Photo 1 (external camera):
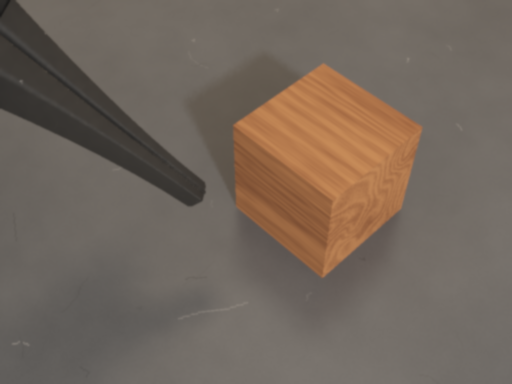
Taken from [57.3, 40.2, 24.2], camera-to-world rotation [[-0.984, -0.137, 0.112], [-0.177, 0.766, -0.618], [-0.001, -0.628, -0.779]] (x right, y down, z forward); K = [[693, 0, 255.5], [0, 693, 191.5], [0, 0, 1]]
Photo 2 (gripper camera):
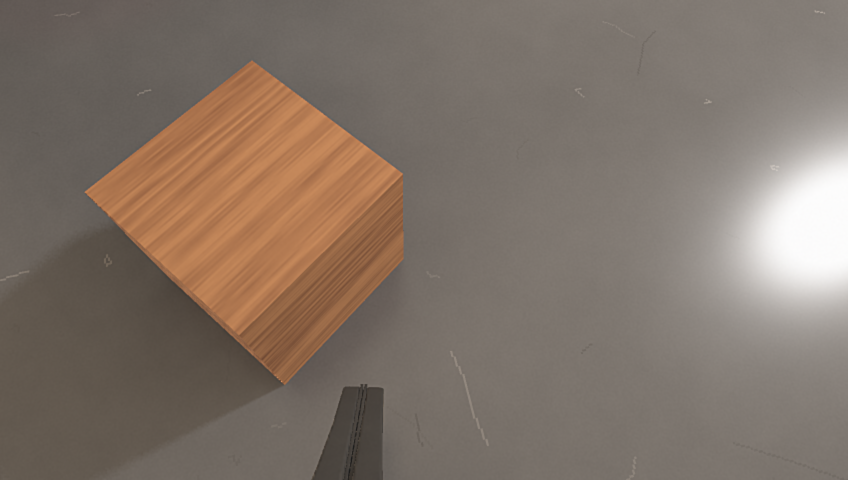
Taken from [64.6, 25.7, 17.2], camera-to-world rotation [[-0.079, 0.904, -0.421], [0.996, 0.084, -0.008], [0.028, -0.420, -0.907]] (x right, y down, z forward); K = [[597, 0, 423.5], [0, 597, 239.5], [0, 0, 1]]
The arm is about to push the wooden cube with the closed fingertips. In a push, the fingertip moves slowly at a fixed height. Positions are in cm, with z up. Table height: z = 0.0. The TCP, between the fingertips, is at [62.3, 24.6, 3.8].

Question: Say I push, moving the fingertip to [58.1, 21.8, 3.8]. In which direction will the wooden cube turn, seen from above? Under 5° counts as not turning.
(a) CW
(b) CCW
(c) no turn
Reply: c

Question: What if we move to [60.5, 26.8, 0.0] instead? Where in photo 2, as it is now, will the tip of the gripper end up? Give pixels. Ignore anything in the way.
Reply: [456, 365]
